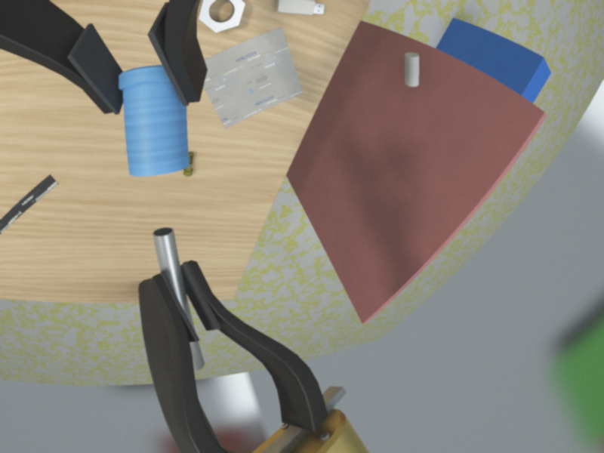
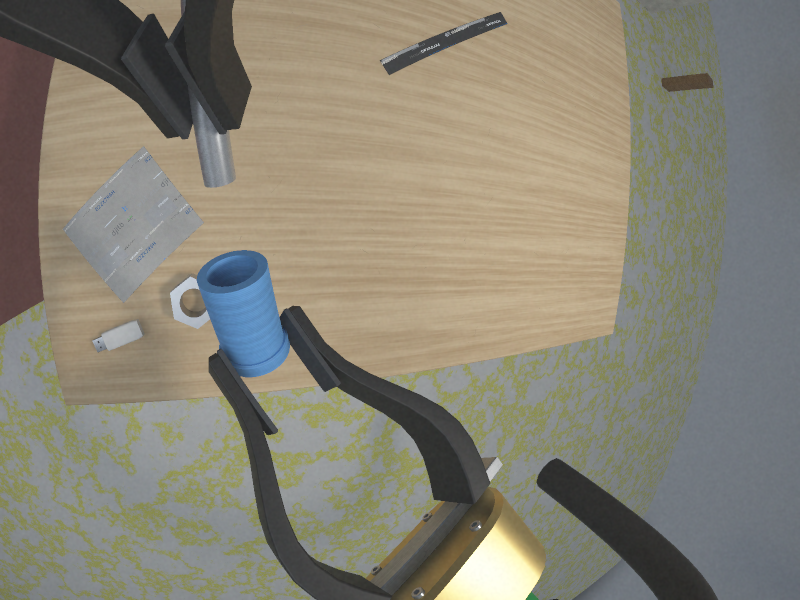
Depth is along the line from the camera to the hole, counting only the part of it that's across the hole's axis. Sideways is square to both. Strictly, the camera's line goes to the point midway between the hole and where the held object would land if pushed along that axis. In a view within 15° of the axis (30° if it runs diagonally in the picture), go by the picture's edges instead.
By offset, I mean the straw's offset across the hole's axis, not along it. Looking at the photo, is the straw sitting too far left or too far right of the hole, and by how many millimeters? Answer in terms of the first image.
Too far left, 2.0 mm

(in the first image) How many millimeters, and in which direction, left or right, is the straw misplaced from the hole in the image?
2.0 mm, left

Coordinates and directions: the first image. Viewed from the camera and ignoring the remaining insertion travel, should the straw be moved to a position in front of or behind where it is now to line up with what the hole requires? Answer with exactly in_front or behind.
in_front

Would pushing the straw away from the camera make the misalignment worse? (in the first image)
Yes
